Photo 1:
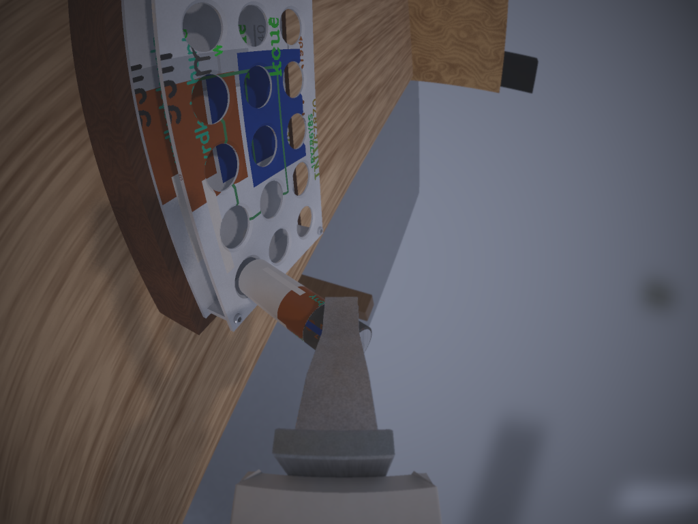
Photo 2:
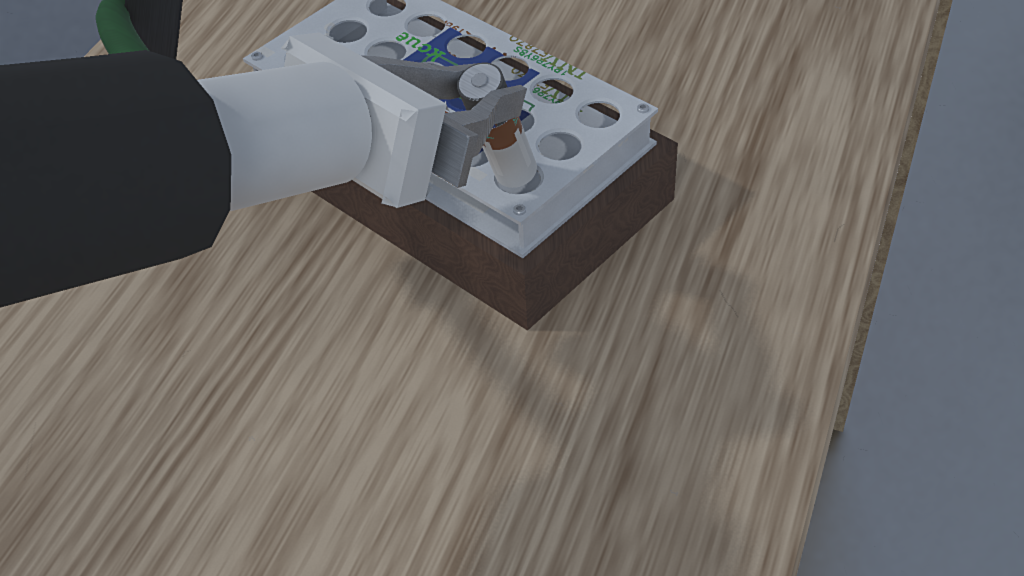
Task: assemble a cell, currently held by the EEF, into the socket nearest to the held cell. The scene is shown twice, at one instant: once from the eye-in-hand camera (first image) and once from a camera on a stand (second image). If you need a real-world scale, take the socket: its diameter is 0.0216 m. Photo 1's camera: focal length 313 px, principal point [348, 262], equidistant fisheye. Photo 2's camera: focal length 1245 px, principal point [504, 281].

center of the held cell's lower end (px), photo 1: [254, 277]
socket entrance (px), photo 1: [249, 276]
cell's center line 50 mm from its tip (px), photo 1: [321, 325]
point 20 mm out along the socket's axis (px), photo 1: [279, 287]
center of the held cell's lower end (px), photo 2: [516, 170]
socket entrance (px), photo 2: [518, 177]
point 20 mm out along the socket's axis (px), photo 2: [517, 146]
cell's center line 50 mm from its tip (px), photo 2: [490, 108]
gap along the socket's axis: 0.0040 m
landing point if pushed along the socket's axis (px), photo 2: [516, 176]
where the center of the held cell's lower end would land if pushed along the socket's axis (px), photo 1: [248, 275]
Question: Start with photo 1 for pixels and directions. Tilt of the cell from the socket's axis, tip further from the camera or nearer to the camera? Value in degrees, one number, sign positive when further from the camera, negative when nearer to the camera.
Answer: 11
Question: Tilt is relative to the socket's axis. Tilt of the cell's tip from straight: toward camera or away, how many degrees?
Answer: Away, 11°
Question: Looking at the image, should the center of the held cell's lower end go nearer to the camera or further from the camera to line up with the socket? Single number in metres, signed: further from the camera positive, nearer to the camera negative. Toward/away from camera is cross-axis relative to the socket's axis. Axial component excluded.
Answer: 0.0013
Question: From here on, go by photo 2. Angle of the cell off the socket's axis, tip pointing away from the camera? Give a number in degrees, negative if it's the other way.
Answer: 12
